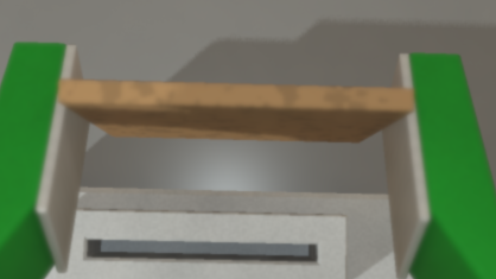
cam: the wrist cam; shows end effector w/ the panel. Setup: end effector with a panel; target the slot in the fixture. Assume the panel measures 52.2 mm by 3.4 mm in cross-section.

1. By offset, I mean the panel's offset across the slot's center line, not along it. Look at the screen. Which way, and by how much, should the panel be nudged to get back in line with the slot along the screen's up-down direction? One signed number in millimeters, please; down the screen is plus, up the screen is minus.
+25.8 mm
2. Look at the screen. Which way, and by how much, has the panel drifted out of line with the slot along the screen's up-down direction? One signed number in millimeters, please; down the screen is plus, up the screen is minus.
-25.8 mm
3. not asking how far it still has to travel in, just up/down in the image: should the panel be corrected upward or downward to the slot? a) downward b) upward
a
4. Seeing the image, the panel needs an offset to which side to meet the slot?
The left
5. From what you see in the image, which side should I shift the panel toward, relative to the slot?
The left
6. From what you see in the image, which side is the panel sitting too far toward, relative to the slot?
The right
